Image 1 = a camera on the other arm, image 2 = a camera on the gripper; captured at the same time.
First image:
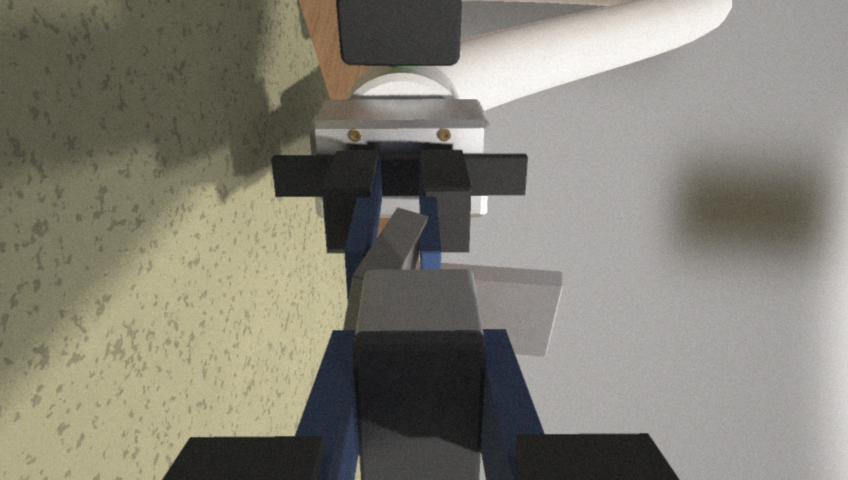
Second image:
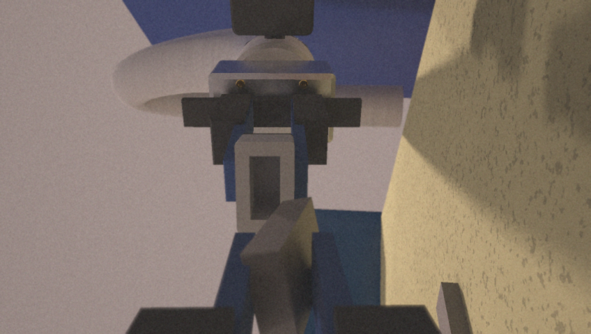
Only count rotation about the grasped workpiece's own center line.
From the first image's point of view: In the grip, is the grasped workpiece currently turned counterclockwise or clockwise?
Clockwise
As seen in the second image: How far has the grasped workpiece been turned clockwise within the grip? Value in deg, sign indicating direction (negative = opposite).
-12
